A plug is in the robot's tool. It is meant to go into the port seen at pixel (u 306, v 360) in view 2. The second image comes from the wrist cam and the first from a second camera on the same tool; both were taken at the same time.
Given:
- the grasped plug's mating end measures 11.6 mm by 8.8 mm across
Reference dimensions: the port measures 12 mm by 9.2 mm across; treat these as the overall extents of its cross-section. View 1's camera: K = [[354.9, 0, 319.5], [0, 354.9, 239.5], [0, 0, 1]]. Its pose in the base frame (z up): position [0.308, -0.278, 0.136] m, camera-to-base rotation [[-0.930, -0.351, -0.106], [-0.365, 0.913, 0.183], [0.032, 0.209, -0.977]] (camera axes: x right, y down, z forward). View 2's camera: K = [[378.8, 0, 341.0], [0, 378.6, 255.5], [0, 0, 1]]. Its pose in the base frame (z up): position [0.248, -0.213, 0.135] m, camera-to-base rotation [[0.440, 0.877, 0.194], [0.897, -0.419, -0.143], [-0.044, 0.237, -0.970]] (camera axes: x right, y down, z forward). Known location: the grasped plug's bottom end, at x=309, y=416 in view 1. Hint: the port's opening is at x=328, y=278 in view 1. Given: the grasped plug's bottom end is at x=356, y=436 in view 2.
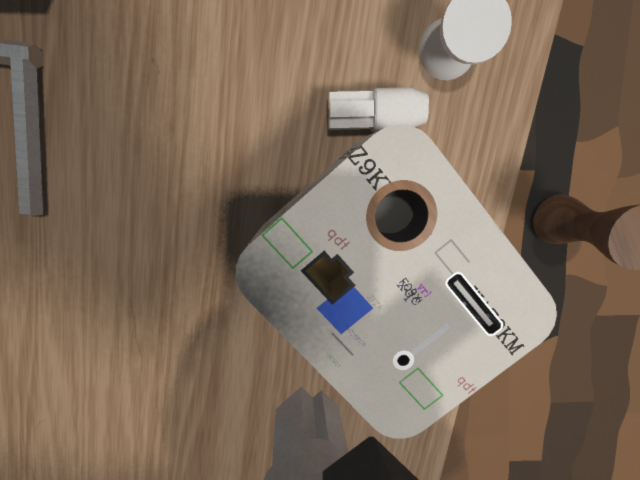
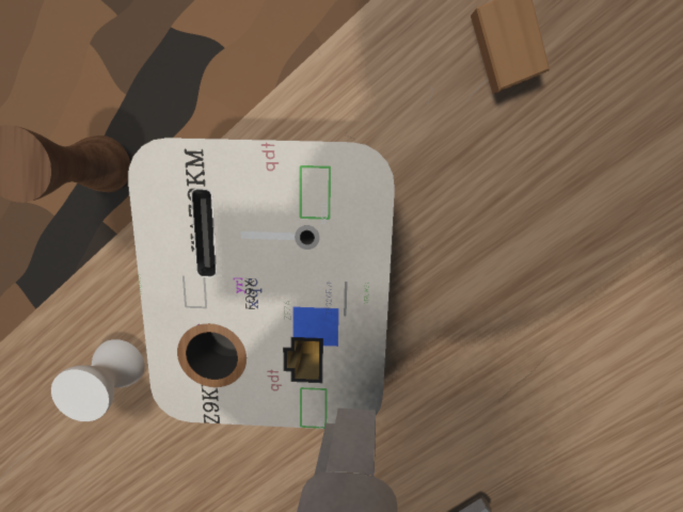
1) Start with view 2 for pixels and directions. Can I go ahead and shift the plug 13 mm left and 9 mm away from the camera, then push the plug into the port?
No. Tilt the plug's back end 3.8° right, pivoting on its tip. Then make that move, and guide it straight in.
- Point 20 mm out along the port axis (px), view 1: x=332, y=304
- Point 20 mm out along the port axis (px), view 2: x=295, y=403
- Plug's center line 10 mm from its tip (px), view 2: x=351, y=481
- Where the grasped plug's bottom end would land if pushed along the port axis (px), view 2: x=357, y=338
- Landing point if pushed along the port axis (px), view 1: x=308, y=325
